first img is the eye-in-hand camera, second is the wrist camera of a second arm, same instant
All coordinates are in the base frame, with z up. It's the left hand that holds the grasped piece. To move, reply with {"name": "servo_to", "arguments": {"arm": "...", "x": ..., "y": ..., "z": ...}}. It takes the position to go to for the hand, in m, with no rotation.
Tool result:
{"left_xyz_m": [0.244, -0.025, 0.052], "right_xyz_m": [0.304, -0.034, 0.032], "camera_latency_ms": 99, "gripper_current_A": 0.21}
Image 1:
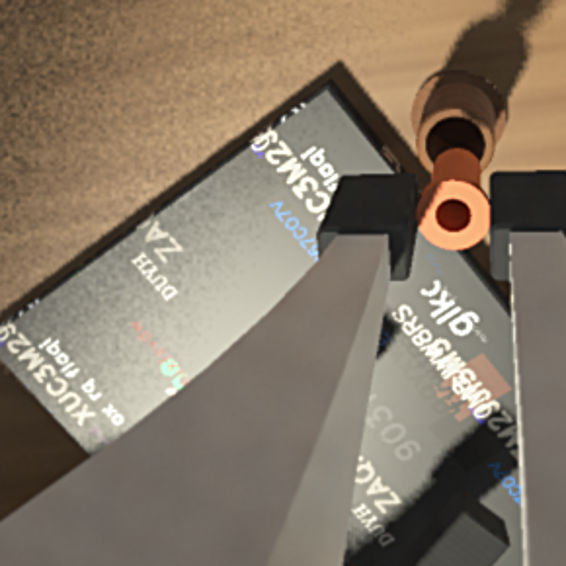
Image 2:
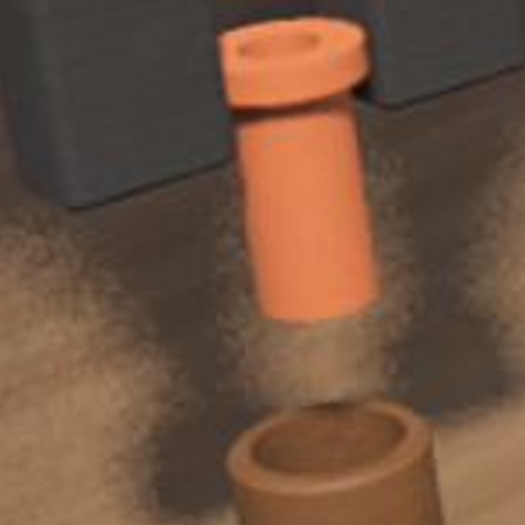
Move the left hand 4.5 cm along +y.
{"name": "servo_to", "arguments": {"arm": "left", "x": 0.244, "y": 0.020, "z": 0.052}}
